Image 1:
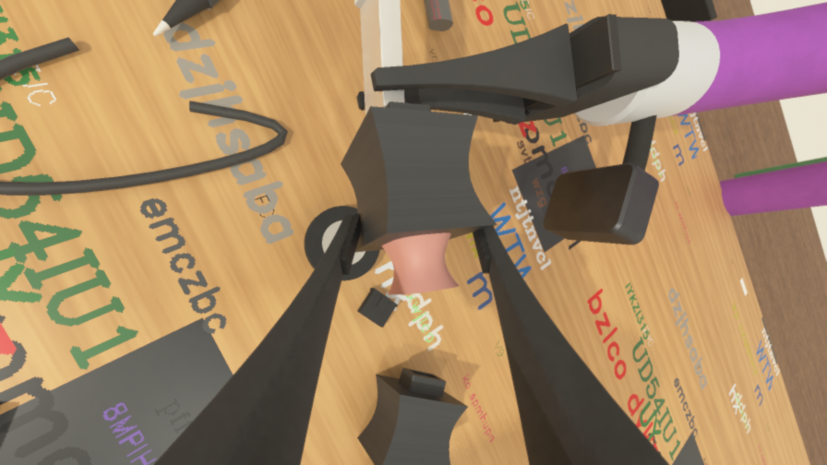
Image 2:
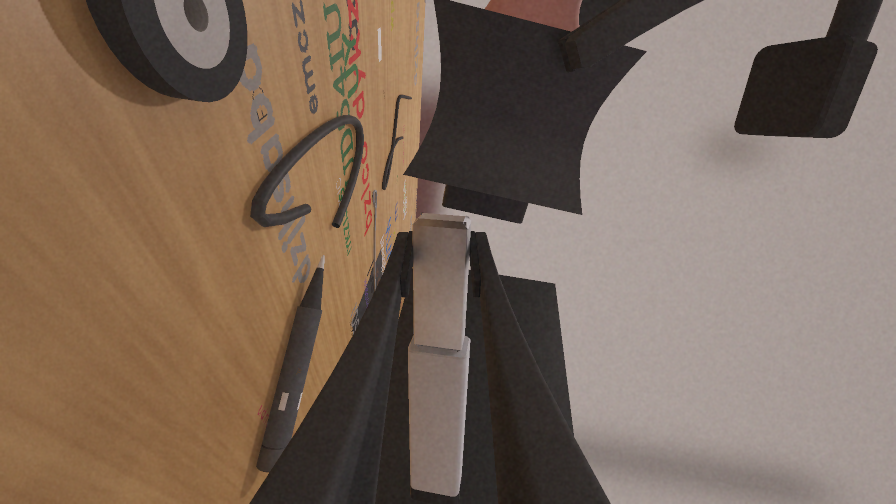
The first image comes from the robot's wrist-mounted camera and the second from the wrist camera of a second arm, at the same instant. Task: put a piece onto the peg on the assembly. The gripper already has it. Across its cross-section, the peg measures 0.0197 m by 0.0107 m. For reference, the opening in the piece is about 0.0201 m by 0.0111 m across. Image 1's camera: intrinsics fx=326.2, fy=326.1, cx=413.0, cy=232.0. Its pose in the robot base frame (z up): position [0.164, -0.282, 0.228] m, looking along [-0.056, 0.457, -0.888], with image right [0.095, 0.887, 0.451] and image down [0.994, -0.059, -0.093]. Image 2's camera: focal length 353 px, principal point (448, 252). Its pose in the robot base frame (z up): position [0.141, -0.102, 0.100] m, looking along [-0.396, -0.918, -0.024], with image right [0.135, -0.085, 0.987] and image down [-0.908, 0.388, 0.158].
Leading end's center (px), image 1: (398, 119)
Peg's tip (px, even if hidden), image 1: (384, 118)
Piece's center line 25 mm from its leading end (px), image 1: (406, 176)
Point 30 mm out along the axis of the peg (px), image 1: (388, 183)
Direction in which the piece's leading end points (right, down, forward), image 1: [-0.14, -0.98, 0.13]
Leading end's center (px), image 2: (480, 207)
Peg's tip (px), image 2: (442, 217)
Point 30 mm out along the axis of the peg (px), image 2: (444, 128)
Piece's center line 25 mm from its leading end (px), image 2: (500, 134)
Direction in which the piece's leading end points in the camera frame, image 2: [-0.22, 0.89, 0.40]
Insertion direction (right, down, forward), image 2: [-0.03, 0.92, 0.39]
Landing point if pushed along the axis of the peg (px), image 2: (480, 219)
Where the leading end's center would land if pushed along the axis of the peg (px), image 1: (398, 109)
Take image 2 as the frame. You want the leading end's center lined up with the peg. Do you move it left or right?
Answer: Left
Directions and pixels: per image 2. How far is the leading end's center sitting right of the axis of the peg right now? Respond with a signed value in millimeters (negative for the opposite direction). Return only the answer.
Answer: 13
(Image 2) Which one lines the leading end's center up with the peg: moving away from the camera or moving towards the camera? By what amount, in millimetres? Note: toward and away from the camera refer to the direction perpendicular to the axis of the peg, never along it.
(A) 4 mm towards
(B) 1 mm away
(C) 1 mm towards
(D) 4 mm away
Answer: B
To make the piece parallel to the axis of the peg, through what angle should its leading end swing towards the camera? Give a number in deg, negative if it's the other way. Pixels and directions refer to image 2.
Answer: 1
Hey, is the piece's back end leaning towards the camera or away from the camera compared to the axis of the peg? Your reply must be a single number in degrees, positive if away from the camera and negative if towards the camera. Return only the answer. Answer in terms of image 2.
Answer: -1
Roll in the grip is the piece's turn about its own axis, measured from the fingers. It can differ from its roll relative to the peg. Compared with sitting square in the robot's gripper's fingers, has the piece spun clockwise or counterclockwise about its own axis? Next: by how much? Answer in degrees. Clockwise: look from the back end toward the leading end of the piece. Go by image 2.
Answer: Clockwise, 25 degrees
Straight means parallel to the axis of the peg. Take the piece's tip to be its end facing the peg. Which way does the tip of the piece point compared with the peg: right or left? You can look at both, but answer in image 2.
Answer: Left
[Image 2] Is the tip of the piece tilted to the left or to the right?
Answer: The tip is tilted to the left.
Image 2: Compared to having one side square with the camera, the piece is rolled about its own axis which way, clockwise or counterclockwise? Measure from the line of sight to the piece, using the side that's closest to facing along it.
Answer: Counterclockwise
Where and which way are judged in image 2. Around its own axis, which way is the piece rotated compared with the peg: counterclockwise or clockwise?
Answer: Counterclockwise
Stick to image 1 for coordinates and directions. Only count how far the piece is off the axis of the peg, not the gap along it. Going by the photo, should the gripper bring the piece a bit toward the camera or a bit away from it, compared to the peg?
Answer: A bit away from the camera, 12 mm.
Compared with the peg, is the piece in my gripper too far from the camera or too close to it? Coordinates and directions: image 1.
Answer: It's too close to the camera.
